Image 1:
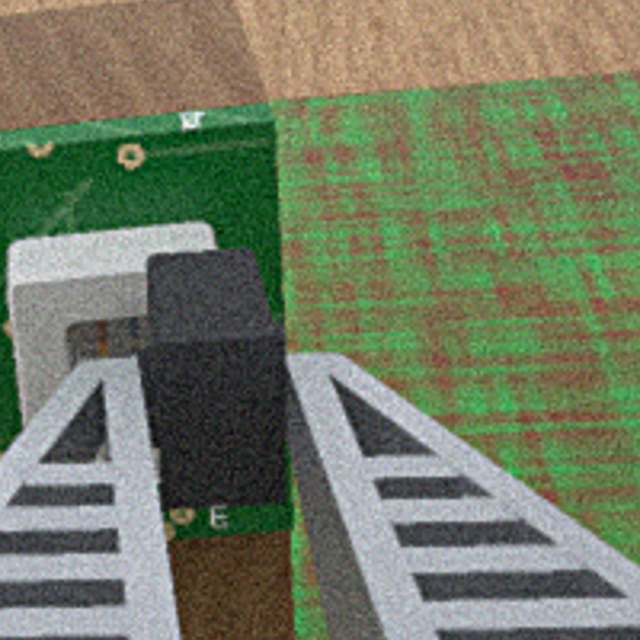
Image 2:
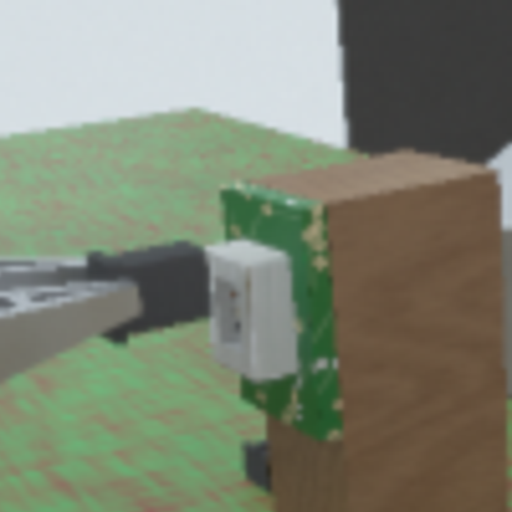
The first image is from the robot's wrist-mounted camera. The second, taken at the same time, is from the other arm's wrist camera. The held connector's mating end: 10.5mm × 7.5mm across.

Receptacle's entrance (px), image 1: x=122, y=382
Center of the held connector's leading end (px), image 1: x=201, y=317
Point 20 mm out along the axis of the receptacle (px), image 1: x=136, y=521
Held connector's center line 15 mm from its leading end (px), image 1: x=221, y=418
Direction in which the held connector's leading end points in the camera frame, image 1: [0.04, -0.46, 0.89]
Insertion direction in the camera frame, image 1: [0.04, -0.46, 0.89]
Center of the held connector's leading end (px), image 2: x=200, y=278
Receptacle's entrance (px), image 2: x=228, y=315
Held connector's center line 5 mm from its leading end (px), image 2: x=169, y=285
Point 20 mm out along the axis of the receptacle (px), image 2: x=109, y=341
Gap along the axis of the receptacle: 7 mm
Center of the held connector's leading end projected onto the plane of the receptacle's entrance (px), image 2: x=240, y=270
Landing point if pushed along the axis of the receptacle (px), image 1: x=193, y=278
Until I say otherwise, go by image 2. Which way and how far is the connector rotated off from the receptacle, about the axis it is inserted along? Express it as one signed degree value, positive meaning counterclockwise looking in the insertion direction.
-2°
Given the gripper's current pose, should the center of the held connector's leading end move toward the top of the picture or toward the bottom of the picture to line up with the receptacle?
Down
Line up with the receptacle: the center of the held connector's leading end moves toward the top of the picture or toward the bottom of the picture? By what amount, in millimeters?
Down, 6 mm
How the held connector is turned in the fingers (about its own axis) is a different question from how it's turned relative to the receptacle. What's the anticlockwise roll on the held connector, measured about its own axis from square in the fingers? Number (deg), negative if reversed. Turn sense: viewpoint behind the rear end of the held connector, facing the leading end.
2
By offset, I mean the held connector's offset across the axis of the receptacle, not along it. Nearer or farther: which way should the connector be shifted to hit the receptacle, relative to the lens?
Farther
